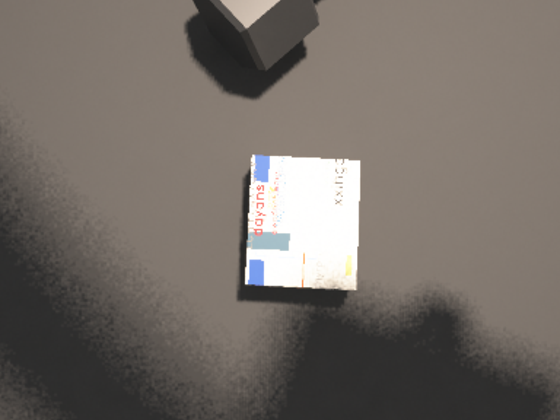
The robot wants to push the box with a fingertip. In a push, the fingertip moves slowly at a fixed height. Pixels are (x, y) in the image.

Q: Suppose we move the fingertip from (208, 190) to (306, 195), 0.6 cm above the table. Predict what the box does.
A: It slides, and turns clockwise by about 40° (seen from above).
